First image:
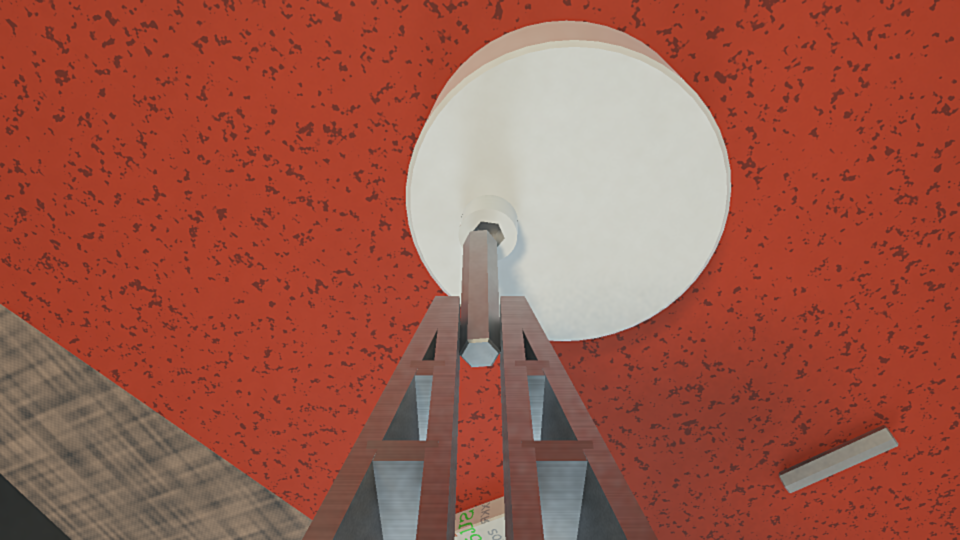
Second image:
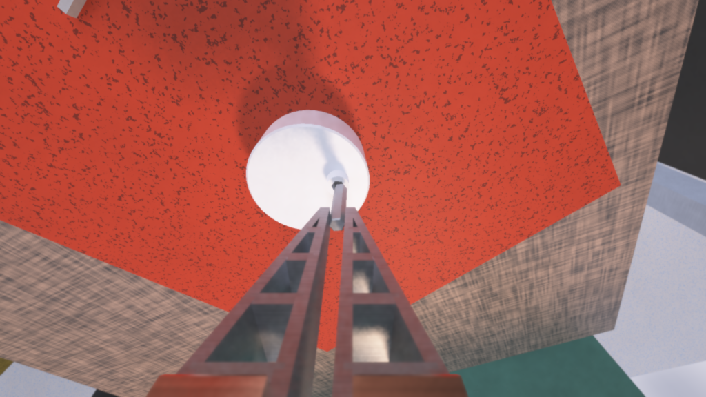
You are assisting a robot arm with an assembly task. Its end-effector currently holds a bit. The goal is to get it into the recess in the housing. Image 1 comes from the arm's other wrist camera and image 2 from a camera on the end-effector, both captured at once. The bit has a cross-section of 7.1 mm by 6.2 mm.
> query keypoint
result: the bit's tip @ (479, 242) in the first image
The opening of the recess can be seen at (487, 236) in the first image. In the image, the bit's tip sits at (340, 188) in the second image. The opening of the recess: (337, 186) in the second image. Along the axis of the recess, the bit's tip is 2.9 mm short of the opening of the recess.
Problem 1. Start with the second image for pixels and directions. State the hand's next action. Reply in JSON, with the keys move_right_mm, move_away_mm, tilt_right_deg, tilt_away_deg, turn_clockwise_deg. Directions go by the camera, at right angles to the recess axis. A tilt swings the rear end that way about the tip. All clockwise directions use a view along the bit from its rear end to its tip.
{"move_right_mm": -1.5, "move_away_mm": 0.1, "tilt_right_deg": 3, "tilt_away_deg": 6, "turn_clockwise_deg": 12}

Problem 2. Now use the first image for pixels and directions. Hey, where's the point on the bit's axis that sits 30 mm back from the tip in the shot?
(479, 333)

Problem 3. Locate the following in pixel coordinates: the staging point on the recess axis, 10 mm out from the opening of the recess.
(485, 257)

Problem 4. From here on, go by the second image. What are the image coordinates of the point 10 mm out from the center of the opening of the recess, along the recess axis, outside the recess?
(338, 196)

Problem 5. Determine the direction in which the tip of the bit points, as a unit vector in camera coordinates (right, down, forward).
[0.00, -0.46, 0.89]

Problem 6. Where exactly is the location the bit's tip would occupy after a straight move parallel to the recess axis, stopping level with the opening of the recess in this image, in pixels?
(340, 186)

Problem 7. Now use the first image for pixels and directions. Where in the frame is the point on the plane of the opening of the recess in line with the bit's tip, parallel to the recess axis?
(480, 236)
